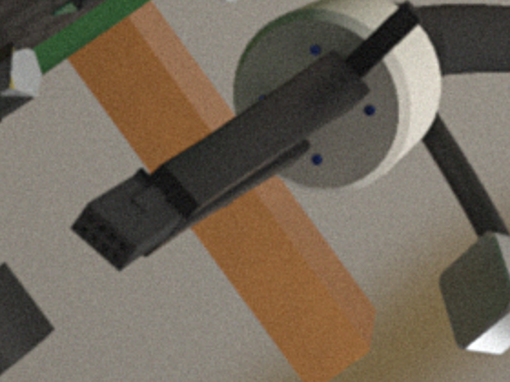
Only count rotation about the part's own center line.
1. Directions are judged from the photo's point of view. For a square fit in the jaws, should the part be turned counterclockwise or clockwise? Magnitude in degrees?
8° clockwise

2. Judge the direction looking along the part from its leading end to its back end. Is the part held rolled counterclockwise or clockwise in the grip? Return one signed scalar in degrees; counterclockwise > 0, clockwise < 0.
8

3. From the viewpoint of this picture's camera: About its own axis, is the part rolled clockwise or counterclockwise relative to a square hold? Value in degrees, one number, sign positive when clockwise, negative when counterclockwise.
-8
